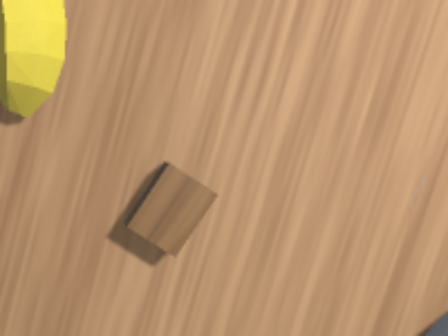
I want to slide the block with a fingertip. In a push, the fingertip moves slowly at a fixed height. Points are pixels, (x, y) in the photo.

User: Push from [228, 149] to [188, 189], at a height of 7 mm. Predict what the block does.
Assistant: It slides along with almost no turn.
